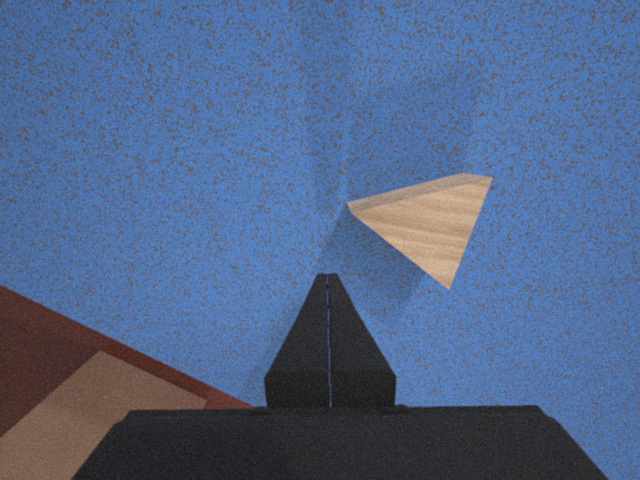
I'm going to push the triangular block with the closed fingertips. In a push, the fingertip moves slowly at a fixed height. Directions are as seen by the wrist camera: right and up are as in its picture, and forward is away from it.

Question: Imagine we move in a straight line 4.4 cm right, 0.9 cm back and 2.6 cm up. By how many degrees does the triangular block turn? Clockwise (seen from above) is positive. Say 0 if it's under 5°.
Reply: 0

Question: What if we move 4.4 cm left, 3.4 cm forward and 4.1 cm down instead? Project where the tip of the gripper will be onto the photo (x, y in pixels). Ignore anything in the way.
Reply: (263, 329)

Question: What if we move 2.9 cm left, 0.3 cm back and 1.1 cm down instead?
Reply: (276, 298)
